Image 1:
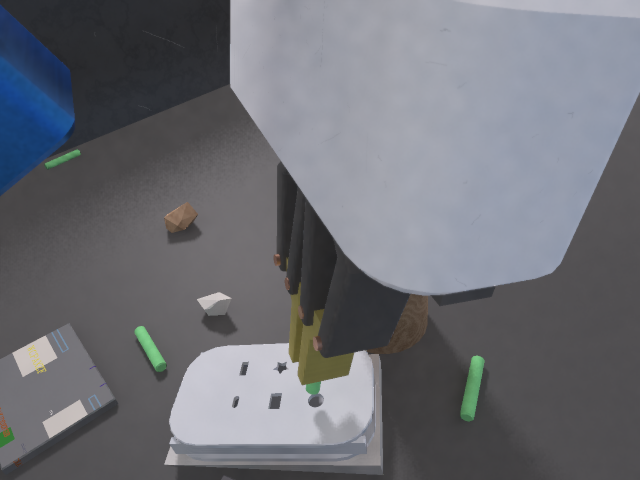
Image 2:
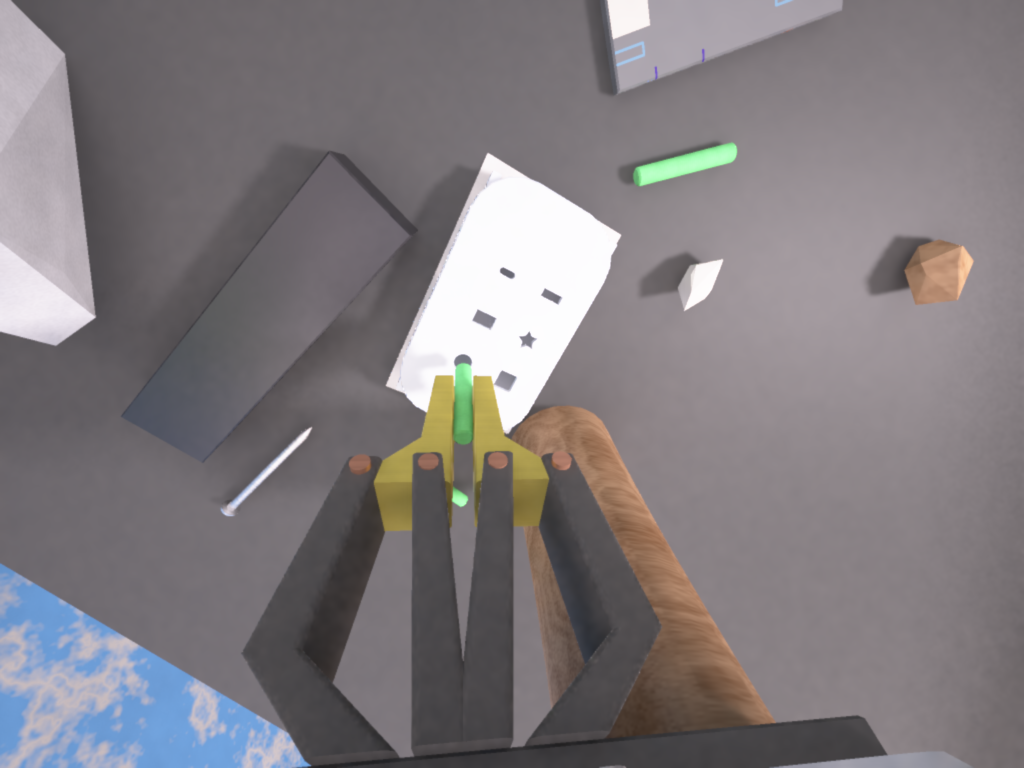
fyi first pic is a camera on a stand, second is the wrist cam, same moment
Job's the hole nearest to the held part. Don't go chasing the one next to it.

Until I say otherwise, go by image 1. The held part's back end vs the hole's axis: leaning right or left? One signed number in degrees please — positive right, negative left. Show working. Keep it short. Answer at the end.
Leading end at [312, 389]
10 mm back along its center line: [314, 373]
If it were straight, that would be at [308, 374]
The difference has a component of 6.7 px right
At about 2.47 px/mm, that's 6.7 / 2.47 = 2.7 mm
Its back end leans asin(2.7 / 10) = 16° that way, so its leading end points left
Final answer: 16
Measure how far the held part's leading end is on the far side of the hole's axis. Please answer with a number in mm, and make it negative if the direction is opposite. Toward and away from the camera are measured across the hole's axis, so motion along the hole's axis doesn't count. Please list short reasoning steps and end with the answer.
Image 1: leading end at [312, 389], hole at [315, 400]
Image 2: leading end at [463, 369], hole at [462, 362]
Let g be the gap along the axis, d the offset away from image 1's camera, and s the offset to the right in image 1
s ≈ -0.2 mm
In image 1 it looks 4.3 mm out along the axis: 0.59 g + 0.81 d = 4.3
In image 2 it looks 0.0 mm across the axis (right is positive): 0.98 d - 0.19 s = 0.0
Solving: g = 7.3 mm, d = 0.0 mm
Final answer: 0.0
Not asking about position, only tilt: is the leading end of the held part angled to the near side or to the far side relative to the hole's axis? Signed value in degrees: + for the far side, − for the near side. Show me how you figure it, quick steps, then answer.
Leading end at [312, 389]
10 mm back along its center line: [314, 373]
If it were straight, that would be at [308, 374]
The difference has a component of 0.1 px to the far side
At about 1.98 px/mm, that's 0.1 / 1.98 = 0.1 mm
Its back end leans asin(0.1 / 10) = 1° that way, so its leading end points to the near side
Final answer: -1
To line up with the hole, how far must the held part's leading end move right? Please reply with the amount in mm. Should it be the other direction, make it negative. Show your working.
Leading end at [312, 389], hole at [315, 400]
Gap along the axis ≈ 7.3 mm
Pushed straight in, it lands at [315, 400]
Its miss has a component of 0.4 px left
Scale that way ≈ 2.36 px/mm
Offset = 0.4 / 2.36 = 0.2 mm
Final answer: 0.2
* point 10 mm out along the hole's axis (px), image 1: [311, 385]
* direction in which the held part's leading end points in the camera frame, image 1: [-0.10, 0.83, 0.54]
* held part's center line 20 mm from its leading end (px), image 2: [463, 407]
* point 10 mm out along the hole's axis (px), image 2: [463, 372]
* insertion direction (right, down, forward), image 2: [-0.12, -0.39, 0.91]
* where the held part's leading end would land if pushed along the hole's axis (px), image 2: [462, 362]
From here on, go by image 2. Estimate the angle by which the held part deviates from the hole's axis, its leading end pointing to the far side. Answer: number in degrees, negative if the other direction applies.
-15
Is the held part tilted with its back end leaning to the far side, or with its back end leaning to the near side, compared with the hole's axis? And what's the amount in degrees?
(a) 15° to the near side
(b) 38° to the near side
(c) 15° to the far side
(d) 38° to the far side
c
